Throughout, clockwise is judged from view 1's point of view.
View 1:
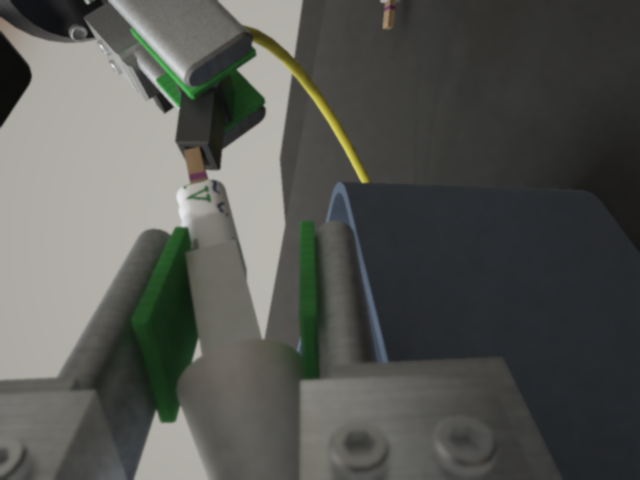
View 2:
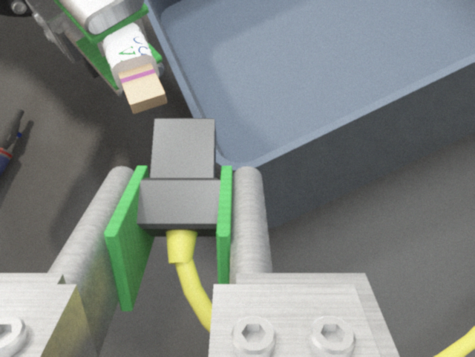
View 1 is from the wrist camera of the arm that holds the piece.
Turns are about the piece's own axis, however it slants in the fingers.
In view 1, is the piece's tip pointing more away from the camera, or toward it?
Away
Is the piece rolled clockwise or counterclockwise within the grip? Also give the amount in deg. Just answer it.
Counterclockwise, 2.4°
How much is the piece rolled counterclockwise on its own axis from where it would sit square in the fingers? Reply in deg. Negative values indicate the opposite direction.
2.4
